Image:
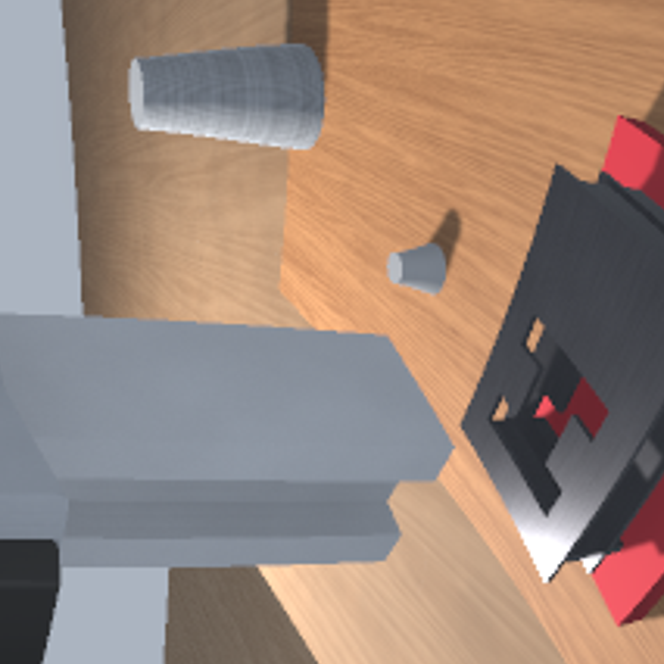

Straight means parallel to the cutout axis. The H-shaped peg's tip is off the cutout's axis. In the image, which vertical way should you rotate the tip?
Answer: Up
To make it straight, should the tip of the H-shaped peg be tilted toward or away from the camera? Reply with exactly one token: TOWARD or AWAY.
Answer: TOWARD
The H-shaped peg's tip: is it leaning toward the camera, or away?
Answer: away
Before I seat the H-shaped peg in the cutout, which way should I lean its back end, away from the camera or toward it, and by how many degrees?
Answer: Away from the camera, by 4 degrees.
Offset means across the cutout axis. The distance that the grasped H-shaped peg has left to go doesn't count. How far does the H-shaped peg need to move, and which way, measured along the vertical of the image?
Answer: 4.8 mm toward the top
